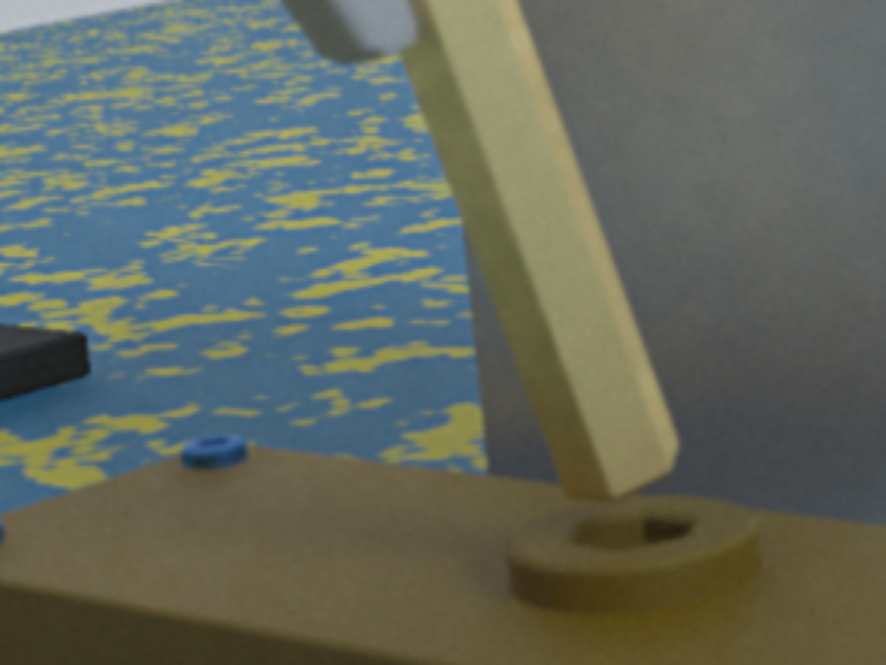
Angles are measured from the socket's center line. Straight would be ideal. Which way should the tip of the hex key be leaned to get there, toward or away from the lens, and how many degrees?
Toward the lens, 7.4°
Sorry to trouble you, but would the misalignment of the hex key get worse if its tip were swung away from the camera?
Yes
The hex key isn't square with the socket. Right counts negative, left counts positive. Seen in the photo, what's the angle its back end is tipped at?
13.8°
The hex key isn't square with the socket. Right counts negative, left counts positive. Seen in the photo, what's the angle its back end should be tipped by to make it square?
-13.8°
